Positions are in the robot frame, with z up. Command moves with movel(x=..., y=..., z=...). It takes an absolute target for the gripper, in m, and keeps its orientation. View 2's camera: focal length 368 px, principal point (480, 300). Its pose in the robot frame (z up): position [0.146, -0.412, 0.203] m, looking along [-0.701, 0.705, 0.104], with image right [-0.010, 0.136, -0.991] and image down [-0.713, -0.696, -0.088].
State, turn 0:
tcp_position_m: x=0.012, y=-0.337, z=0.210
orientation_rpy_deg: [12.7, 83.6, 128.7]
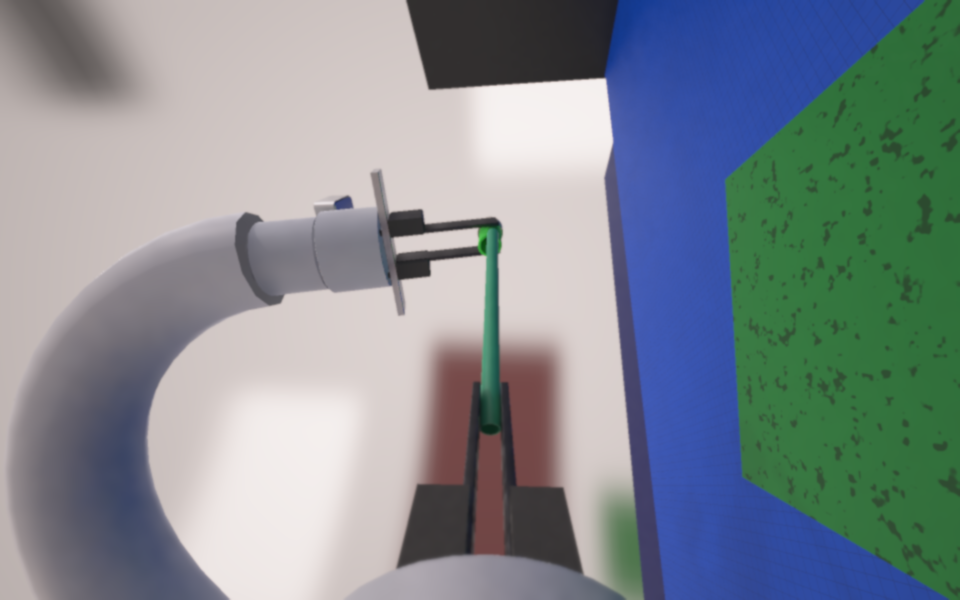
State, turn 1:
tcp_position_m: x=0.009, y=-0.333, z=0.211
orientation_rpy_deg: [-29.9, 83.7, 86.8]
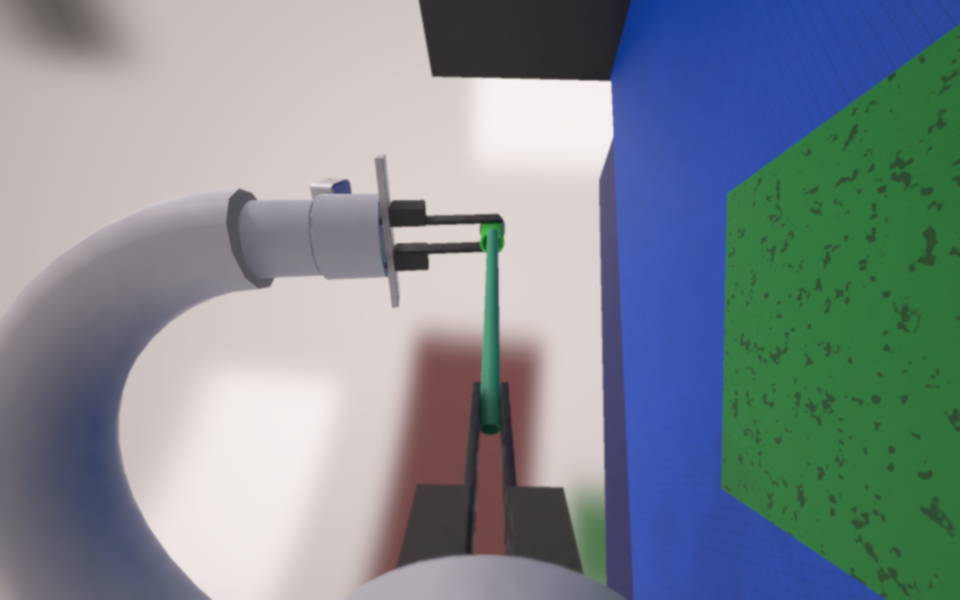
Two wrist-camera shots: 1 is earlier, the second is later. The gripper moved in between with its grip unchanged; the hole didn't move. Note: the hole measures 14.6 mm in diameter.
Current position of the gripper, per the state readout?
x=0.009, y=-0.333, z=0.211
